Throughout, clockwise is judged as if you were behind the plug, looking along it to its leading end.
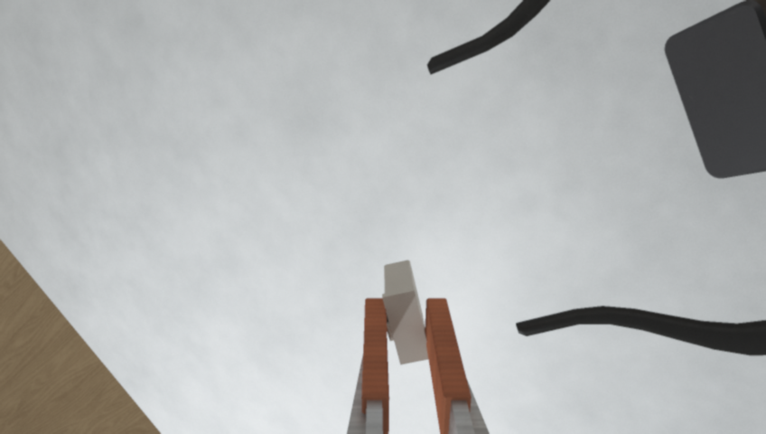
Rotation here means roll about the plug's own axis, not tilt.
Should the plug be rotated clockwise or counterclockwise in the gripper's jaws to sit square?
Clockwise
